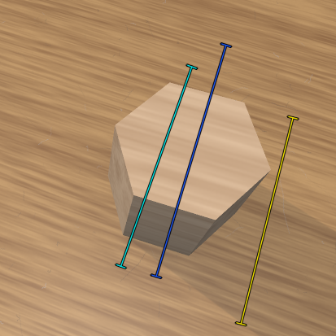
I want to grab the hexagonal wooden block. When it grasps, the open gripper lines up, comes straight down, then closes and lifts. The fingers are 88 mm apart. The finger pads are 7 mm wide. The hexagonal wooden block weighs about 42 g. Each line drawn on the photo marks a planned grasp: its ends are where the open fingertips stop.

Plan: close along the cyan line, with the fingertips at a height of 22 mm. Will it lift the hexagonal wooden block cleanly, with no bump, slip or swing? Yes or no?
Yes
